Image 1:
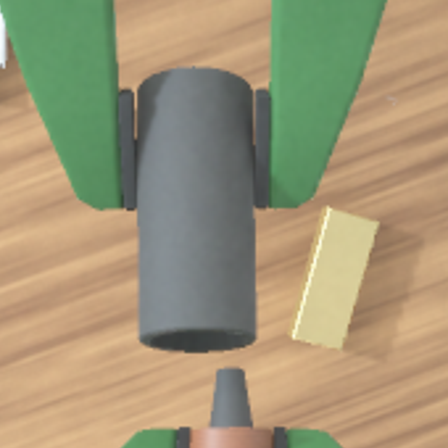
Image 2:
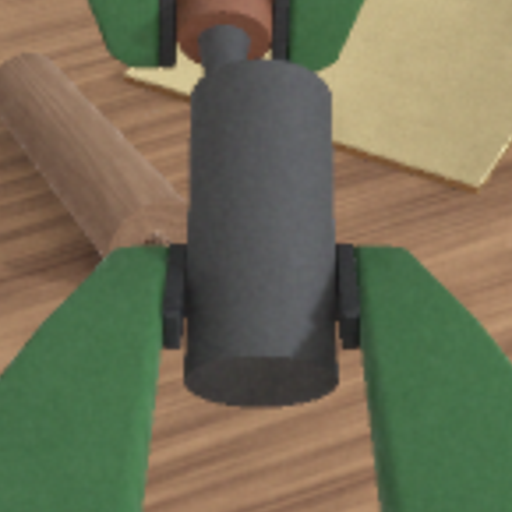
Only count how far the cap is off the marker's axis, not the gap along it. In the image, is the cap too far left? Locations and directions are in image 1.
Yes

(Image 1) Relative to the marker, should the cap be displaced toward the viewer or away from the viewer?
Away from the viewer

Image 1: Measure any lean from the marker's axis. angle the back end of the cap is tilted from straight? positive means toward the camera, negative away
-3.1°

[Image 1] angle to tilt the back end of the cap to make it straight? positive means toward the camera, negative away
+3.1°
